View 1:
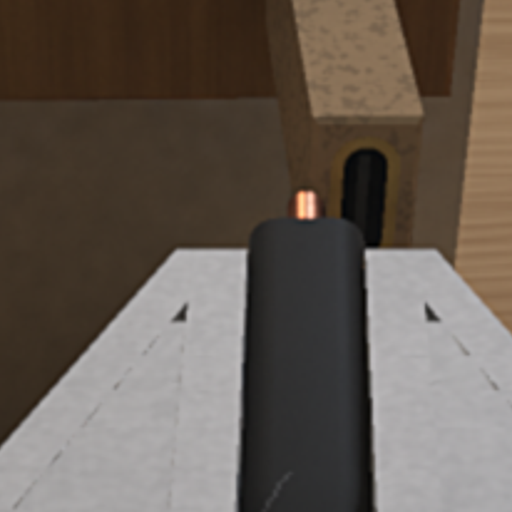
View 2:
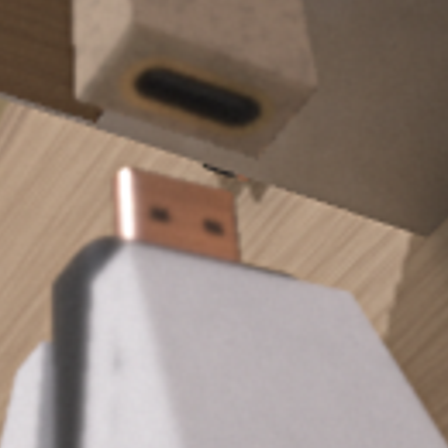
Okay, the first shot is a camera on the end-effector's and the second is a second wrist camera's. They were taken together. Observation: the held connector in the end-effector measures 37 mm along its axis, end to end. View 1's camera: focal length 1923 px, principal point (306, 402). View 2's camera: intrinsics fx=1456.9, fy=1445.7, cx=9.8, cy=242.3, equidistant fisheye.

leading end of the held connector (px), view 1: (306, 241)
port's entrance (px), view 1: (363, 202)
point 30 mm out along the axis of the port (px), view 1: (422, 499)
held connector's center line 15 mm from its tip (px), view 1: (306, 391)
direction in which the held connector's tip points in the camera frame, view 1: [0.00, -0.67, 0.74]
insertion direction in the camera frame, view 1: [-0.09, -0.63, 0.77]
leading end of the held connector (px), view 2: (174, 187)
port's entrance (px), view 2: (198, 97)
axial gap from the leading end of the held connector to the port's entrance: 4.0 mm
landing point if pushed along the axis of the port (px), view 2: (169, 140)
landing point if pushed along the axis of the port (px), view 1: (300, 207)

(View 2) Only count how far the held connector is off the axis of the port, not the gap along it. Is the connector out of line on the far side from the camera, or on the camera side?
On the far side from the camera, 3.7 mm.

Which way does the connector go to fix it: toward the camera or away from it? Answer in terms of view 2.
Toward the camera, 3.7 mm.

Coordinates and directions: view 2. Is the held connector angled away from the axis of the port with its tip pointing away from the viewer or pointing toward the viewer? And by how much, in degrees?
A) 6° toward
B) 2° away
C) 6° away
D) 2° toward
A

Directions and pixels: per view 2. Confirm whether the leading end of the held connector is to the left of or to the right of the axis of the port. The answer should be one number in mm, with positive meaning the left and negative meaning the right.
+2.1

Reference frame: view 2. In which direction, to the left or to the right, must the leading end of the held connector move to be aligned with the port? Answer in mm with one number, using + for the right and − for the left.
+2.1

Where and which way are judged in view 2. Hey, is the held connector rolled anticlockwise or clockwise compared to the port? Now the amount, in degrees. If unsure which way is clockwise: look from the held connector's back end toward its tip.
anticlockwise, 3°

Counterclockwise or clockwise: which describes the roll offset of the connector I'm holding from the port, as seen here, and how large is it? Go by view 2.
Counterclockwise, 3°.

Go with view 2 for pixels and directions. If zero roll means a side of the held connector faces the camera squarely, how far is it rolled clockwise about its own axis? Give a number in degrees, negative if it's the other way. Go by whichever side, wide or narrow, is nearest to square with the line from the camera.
+29

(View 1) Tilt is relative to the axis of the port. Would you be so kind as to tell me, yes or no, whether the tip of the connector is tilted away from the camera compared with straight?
No

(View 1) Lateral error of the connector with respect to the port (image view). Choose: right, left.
Left

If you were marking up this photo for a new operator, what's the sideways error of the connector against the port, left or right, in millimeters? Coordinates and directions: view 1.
Left, 4.2 mm
